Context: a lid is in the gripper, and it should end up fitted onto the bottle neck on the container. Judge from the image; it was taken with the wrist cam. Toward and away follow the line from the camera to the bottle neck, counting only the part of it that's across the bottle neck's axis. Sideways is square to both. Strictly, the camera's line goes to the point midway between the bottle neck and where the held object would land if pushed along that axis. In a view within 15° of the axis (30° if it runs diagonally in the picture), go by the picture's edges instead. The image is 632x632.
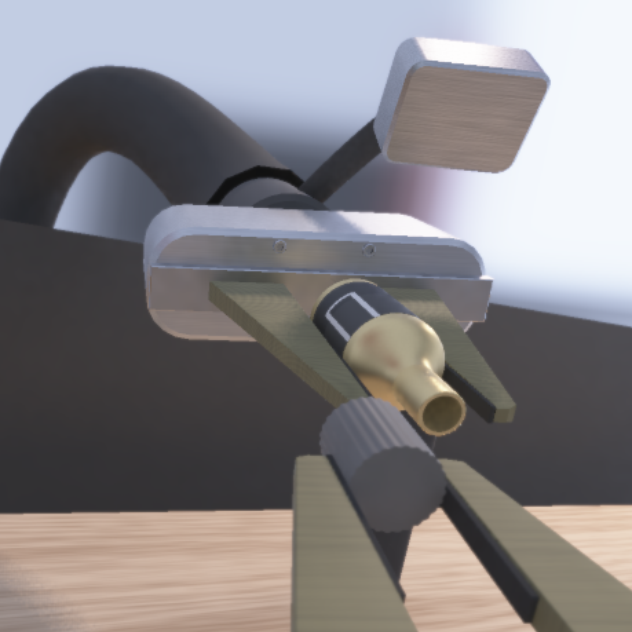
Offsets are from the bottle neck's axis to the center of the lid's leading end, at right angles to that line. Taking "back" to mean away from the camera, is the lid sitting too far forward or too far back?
too far forward
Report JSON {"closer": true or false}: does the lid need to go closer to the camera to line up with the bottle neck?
{"closer": false}
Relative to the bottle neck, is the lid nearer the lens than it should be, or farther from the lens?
Nearer
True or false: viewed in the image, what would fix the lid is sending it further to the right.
True
